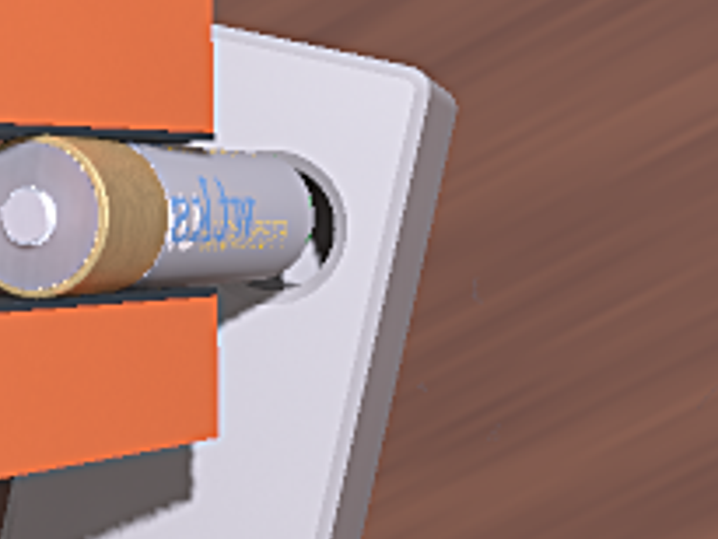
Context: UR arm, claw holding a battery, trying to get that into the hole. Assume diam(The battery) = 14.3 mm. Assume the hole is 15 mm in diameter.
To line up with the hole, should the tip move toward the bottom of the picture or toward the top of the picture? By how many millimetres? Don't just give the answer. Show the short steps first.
Tip at x=254, y=216, hole at x=270, y=227
Gap along the axis ≈ 10.7 mm
Pushed straight in, it lands at x=271, y=215
Its miss has a component of 12.1 px toward the top of the picture
Scale that way ≈ 8.52 px/mm
Offset = 12.1 / 8.52 = 1.4 mm
Answer: Down, 1.4 mm
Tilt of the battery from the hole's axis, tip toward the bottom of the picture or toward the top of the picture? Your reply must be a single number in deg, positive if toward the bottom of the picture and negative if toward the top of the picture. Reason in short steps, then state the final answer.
Tip at x=254, y=216
50 mm back along its center line: x=32, y=216
If it were straight, that would be at x=151, y=221
The difference has a component of 4.7 px toward the top of the picture
At about 11.62 px/mm, that's 4.7 / 11.62 = 0.4 mm
Its rear end leans asin(0.4 / 50) = 0° that way
Answer: 0
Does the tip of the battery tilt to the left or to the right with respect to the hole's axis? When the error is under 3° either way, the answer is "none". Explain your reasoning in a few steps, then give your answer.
Tip at x=254, y=216
50 mm back along its center line: x=32, y=216
If it were straight, that would be at x=151, y=221
The difference has a component of 123.1 px to the left
At about 11.33 px/mm, that's 123.1 / 11.33 = 10.9 mm
Its rear end leans asin(10.9 / 50) = 13° that way, so its tip points to the right
Answer: Right
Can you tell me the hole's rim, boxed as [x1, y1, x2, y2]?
[207, 164, 333, 291]
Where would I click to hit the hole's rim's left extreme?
x=207, y=227
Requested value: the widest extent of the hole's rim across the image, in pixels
128 px
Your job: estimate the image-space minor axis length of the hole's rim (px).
125 px
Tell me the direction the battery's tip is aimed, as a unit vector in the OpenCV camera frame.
[0.34, -0.02, 0.94]
